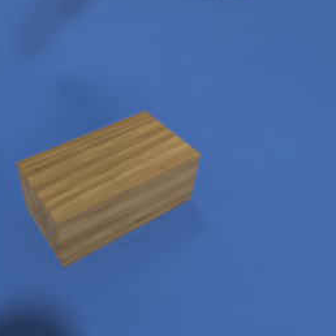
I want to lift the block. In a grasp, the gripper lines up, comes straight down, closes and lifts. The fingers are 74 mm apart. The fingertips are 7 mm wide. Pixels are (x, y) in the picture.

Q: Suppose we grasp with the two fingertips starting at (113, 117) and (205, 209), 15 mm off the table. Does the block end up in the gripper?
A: Yes.
